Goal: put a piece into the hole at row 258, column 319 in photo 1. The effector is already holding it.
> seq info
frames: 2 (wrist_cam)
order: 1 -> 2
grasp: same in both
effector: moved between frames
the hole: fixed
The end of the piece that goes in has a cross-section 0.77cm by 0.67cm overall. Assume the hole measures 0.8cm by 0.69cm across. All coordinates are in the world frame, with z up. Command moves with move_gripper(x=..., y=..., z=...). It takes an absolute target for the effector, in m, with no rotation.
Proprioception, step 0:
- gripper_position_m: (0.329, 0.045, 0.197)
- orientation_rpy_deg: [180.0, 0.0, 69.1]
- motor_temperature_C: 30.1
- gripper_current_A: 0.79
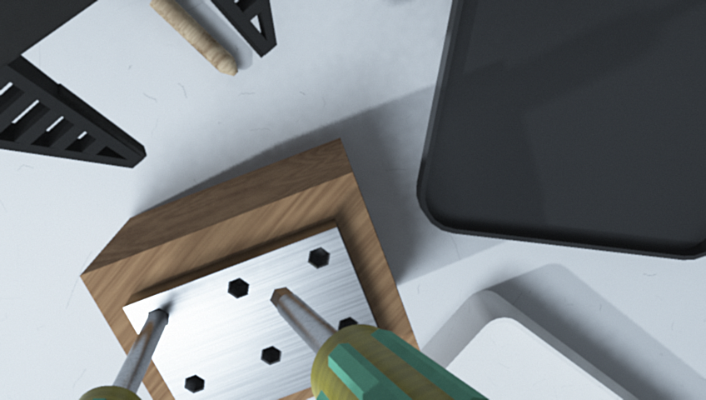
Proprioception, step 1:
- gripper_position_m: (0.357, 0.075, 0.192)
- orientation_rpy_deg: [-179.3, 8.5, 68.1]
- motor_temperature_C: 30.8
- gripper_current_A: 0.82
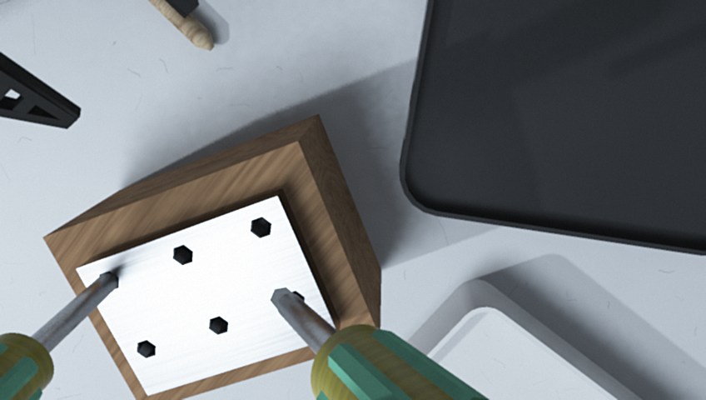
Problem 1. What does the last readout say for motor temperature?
30.8 C
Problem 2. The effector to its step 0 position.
move_gripper(x=0.329, y=0.045, z=0.197)
